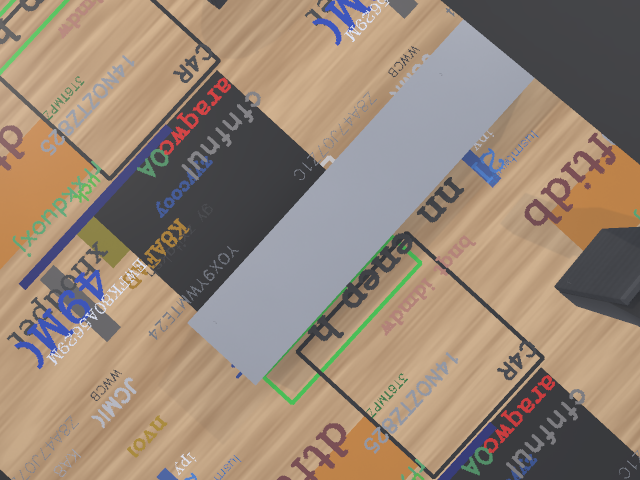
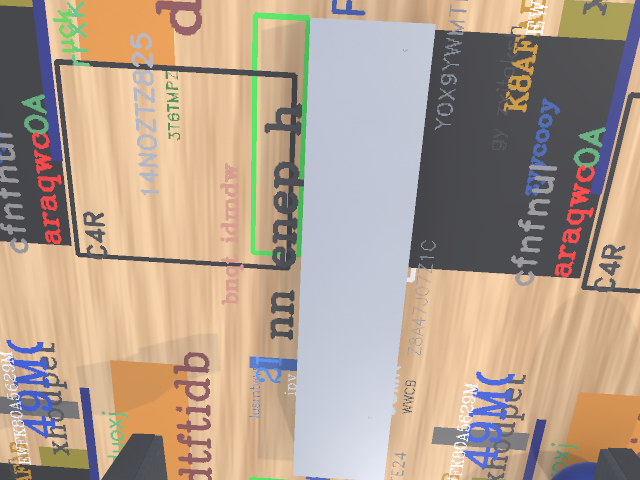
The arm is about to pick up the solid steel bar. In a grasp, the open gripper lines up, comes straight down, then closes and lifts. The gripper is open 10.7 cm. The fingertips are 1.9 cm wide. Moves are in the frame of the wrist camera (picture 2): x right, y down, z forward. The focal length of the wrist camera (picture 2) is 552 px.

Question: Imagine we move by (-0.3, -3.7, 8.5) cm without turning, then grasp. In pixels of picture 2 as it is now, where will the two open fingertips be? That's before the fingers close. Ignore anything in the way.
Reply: (217, 289) and (481, 295)

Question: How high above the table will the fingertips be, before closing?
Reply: 2.0 cm

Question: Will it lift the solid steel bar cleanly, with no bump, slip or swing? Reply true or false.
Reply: false

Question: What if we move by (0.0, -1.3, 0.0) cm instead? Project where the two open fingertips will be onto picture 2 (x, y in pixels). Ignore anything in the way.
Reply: (167, 412) and (593, 424)

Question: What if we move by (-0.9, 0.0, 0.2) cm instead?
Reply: (135, 461) and (554, 474)

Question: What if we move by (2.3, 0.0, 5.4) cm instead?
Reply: (274, 402) and (583, 410)
